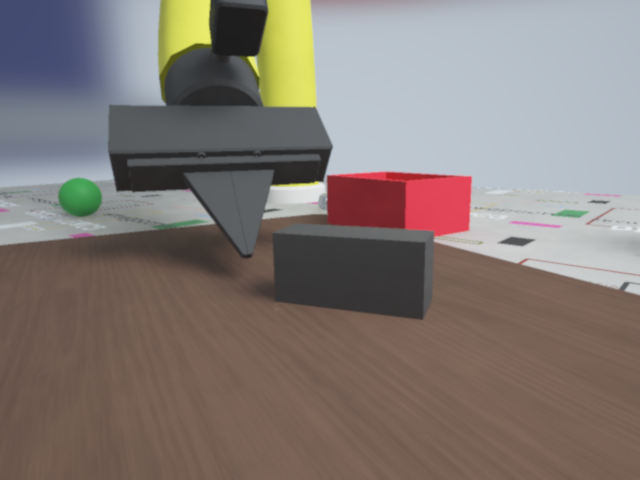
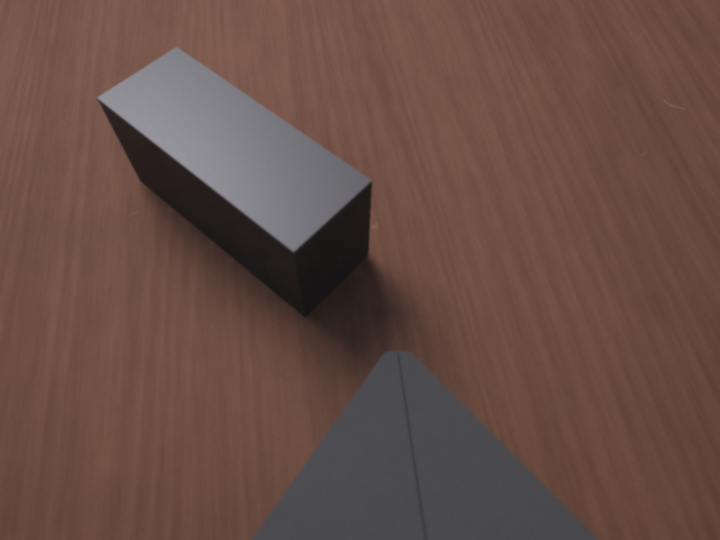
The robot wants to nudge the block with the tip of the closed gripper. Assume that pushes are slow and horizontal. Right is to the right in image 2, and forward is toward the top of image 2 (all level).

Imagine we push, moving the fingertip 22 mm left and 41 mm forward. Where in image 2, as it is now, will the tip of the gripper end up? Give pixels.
(309, 211)

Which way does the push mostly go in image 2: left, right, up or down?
up

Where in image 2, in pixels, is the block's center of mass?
(240, 181)

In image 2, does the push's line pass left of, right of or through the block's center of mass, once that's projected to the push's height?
Right of it

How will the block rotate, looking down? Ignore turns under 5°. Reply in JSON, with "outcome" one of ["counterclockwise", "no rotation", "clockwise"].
{"outcome": "counterclockwise"}
